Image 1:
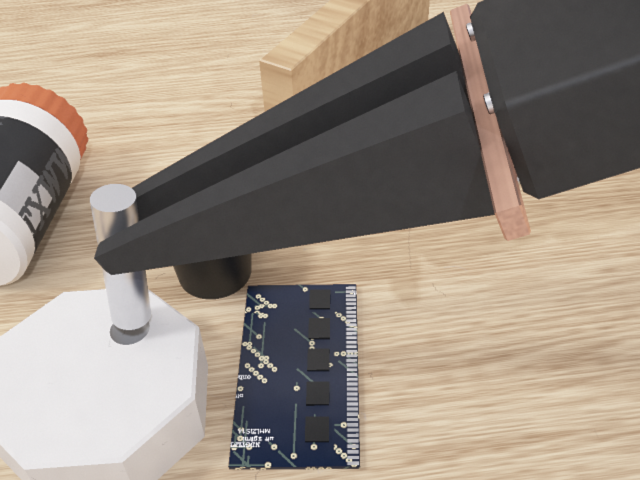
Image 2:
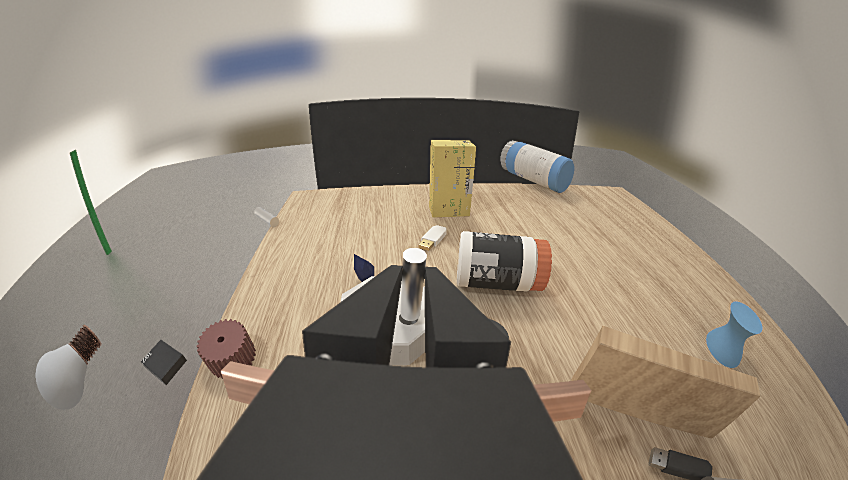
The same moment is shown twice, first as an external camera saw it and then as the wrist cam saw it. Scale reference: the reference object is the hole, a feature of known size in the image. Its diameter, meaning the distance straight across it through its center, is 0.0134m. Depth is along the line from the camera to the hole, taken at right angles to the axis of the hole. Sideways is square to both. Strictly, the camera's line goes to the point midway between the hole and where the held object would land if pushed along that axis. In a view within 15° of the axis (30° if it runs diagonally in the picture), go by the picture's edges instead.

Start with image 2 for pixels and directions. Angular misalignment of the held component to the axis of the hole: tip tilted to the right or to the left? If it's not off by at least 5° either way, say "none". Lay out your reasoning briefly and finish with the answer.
Tip at (410, 313)
30 mm back along its center line: (412, 281)
If it were straight, that would be at (409, 278)
The difference has a component of 2.8 px to the right
At about 1.68 px/mm, that's 2.8 / 1.68 = 1.7 mm
Its top leans asin(1.7 / 30) = 3° that way, so its tip points to the left
Final answer: none
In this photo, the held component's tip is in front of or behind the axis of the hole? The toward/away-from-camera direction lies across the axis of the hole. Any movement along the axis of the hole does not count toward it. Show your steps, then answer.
Image 2: tip at (410, 313), hole at (408, 317)
Image 1: tip at (131, 315), hole at (129, 329)
Let g be the gap along the axis, d the offset away from image 2's camera, and s the offset to the right in image 2
s ≈ 1.1 mm
In image 2 it looks 2.9 mm out along the axis: 0.69 g + 0.72 d = 2.9
In image 1 it looks 1.9 mm across the axis (right is positive): -0.94 d + 0.35 s = 1.9
Solving: g = 5.9 mm, d = -1.6 mm
Final answer: in front
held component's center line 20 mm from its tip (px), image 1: (124, 271)
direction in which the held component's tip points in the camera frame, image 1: [-0.05, 0.75, 0.66]
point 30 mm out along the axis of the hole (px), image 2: (408, 283)
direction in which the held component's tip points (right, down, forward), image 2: [-0.07, 0.79, 0.61]
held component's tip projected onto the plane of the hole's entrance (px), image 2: (410, 319)
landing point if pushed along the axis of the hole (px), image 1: (134, 326)
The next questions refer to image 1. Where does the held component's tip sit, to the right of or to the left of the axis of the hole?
right
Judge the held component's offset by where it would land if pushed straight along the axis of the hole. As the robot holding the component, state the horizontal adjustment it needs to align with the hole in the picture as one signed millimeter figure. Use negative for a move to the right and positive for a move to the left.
+1.8 mm
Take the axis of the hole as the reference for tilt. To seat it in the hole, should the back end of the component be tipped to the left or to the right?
left
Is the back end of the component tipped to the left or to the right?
right
